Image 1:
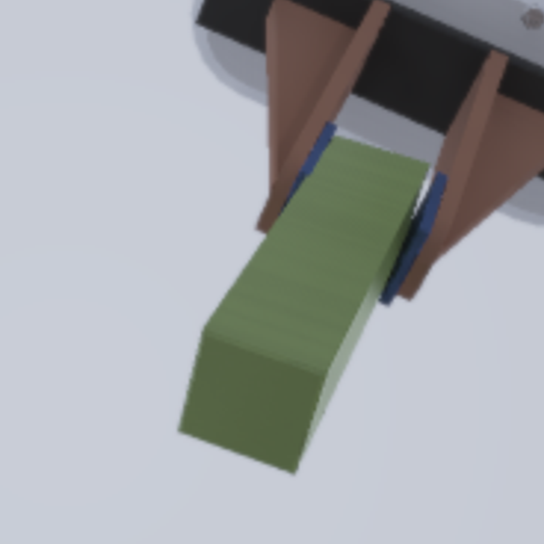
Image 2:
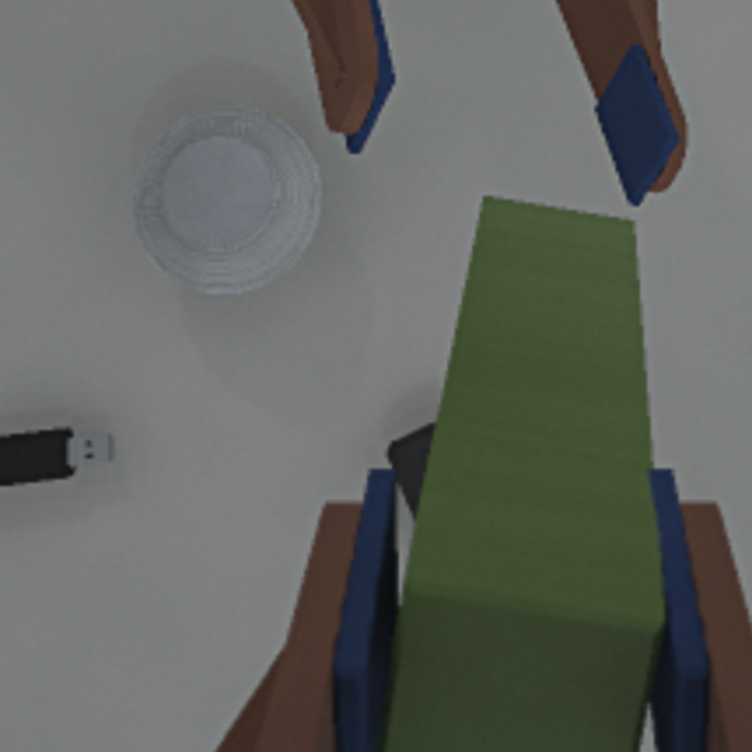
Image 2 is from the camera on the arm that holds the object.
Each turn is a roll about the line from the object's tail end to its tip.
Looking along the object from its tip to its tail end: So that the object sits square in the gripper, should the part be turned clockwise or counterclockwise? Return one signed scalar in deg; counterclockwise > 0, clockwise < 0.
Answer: -9
